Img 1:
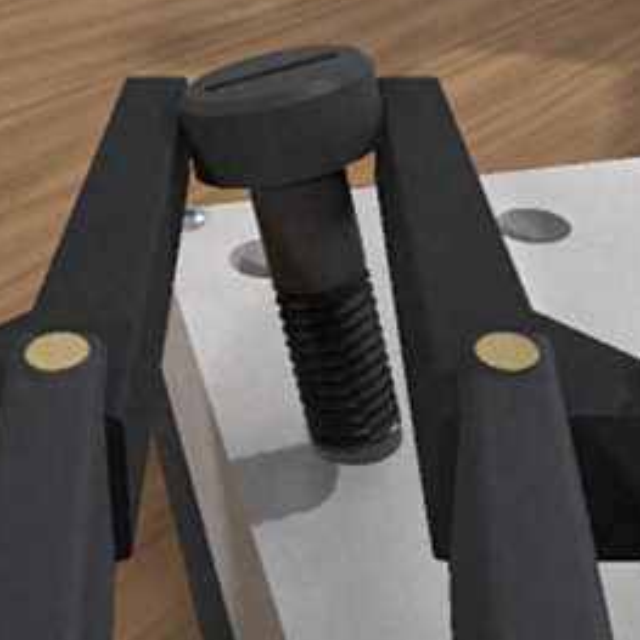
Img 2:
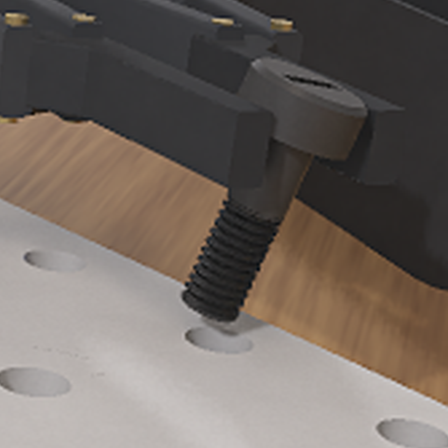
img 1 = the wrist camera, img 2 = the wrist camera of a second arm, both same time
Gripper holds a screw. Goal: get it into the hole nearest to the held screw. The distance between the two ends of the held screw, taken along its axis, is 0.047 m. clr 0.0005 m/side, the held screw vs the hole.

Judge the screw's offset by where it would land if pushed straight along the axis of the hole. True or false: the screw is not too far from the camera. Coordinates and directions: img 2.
False
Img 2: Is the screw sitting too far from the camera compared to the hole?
Yes
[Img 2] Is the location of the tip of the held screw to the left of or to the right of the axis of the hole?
left
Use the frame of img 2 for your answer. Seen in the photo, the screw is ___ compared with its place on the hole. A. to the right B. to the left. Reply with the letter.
B
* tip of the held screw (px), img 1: [355, 429]
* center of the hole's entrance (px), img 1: [352, 432]
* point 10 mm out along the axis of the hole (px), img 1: [354, 367]
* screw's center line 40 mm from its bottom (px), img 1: [284, 125]
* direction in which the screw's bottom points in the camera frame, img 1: [0.22, 0.94, 0.26]
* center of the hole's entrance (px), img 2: [218, 340]
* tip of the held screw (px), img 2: [208, 308]
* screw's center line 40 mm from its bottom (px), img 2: [297, 115]
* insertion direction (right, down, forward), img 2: [-0.13, 0.91, 0.39]
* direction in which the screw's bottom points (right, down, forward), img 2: [-0.38, 0.85, 0.36]
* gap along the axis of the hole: 0.44 cm
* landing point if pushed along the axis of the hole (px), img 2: [204, 330]
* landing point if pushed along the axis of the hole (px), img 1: [355, 458]
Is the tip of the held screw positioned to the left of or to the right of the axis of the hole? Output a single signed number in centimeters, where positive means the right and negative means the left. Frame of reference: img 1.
0.04
